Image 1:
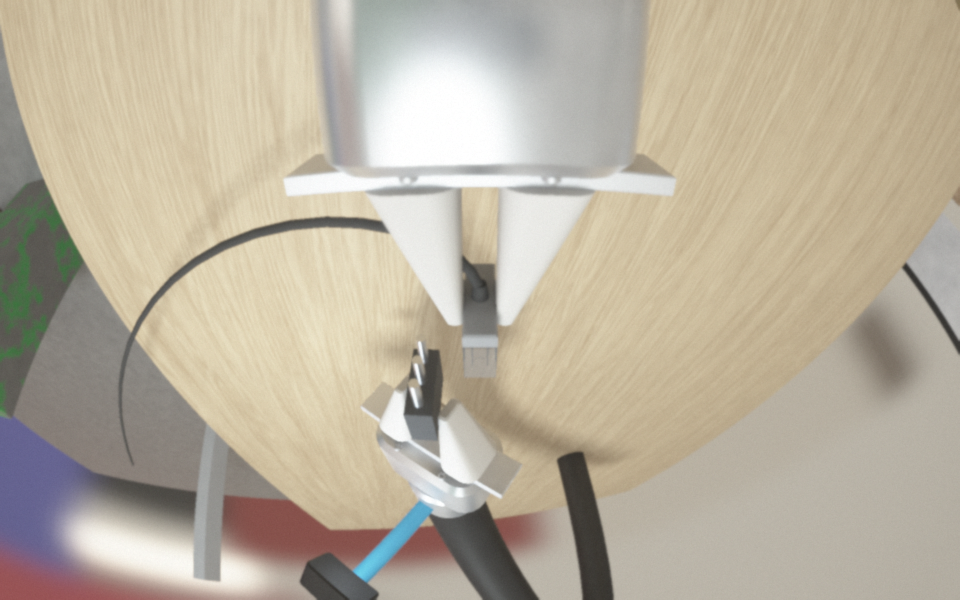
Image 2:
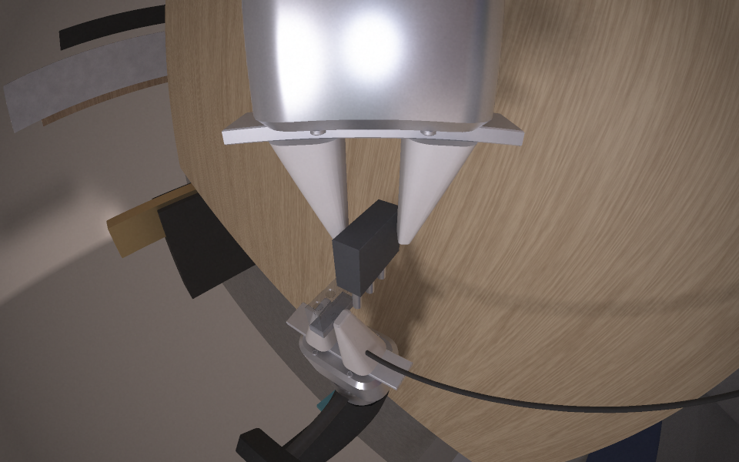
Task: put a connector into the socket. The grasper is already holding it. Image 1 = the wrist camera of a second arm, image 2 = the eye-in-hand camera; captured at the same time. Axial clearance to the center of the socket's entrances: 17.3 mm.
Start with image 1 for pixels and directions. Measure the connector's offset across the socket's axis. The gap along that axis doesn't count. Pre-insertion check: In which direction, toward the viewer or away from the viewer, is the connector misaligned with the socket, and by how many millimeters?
Away from the viewer, 6.1 mm
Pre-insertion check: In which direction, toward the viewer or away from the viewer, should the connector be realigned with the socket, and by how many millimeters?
Toward the viewer, 6.1 mm
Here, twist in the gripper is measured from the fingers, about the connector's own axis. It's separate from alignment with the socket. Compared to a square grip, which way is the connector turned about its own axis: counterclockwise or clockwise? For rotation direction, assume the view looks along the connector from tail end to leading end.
clockwise
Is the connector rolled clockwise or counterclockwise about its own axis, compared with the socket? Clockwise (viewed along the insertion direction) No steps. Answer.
counterclockwise
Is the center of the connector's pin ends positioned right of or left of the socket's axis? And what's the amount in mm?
left, 26.3 mm
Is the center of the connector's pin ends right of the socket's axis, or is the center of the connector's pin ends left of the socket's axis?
left
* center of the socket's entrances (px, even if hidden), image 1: [480, 339]
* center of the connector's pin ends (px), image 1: [417, 359]
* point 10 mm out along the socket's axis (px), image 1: [480, 354]
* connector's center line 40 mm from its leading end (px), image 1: [427, 404]
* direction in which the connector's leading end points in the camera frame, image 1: [0.00, -0.69, -0.72]
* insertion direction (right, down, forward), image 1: [0.00, -0.69, -0.72]
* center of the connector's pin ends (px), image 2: [370, 290]
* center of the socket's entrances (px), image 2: [330, 293]
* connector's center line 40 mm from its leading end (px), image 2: [369, 229]
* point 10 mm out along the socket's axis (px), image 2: [328, 281]
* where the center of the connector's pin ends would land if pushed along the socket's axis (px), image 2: [370, 310]
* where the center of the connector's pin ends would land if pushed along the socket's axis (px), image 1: [411, 334]
